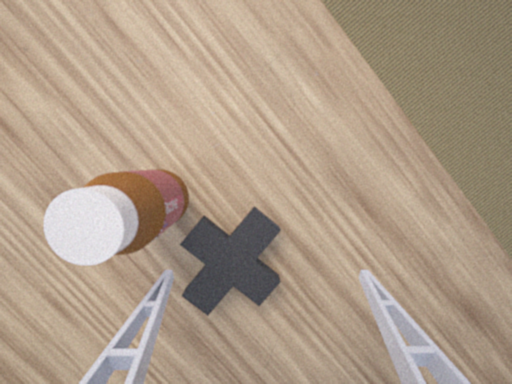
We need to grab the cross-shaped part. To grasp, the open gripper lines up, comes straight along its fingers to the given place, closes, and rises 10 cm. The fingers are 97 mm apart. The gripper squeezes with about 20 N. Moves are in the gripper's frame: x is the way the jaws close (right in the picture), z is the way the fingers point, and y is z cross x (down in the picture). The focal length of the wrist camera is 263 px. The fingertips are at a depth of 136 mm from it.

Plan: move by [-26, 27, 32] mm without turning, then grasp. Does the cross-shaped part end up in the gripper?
Yes.

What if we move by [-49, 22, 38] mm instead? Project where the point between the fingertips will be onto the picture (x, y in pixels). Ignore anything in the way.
[191, 252]

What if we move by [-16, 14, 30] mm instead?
[239, 252]

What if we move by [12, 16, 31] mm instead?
[282, 253]

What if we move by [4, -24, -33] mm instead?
[285, 300]

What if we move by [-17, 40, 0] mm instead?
[236, 320]

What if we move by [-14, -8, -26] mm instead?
[238, 308]

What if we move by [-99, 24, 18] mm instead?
[103, 277]
